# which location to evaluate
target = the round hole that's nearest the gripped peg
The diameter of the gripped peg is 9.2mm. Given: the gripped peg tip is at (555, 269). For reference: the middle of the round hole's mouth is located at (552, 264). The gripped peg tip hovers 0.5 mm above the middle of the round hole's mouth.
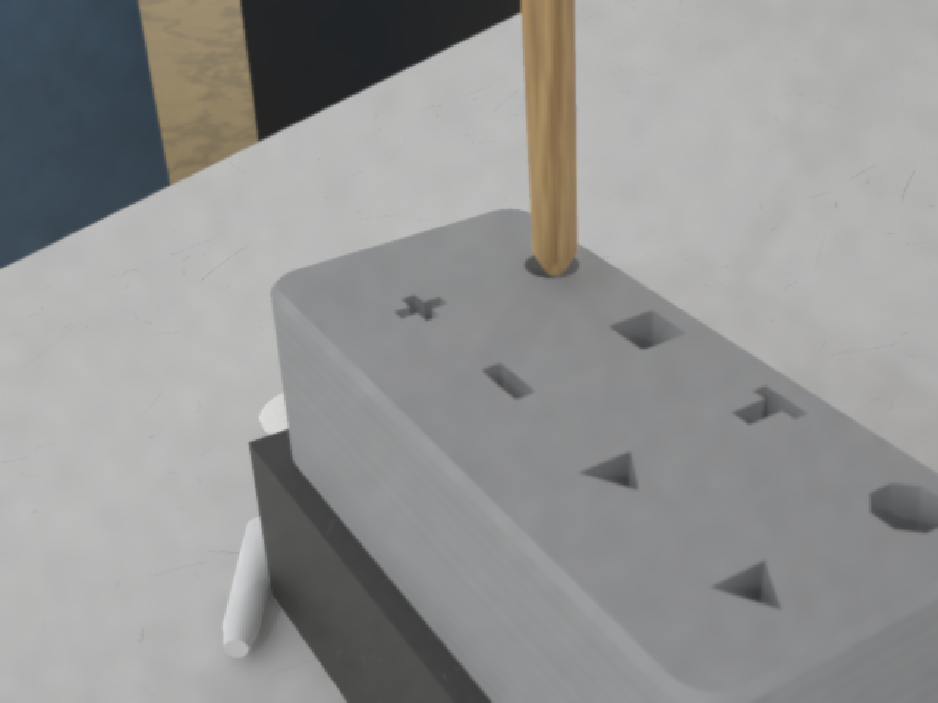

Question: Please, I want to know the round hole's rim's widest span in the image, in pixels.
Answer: 55
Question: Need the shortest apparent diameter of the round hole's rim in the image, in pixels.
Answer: 26
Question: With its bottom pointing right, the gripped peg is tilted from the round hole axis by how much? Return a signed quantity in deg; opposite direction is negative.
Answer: 1
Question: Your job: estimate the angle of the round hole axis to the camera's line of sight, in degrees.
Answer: 62
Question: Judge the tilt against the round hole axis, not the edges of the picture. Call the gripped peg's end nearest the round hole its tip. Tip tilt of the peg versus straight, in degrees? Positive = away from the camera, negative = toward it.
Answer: +10°
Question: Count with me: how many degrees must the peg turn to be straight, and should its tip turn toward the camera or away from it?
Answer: 10 degrees, toward the camera.
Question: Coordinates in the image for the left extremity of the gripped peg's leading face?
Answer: (545, 270)
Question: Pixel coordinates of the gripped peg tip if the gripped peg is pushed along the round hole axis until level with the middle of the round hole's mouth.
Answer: (555, 272)
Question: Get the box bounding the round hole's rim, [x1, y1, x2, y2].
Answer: [524, 252, 579, 278]
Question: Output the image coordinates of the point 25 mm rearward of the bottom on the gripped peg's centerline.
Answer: (552, 165)
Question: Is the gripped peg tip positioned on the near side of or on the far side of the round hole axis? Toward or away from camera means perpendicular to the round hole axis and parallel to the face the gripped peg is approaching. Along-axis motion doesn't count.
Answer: near side
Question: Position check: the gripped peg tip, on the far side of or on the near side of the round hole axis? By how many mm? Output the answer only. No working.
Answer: 3.1 mm to the near side
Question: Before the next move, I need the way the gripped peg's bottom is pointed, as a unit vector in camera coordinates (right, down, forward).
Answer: [0.07, 0.75, 0.66]
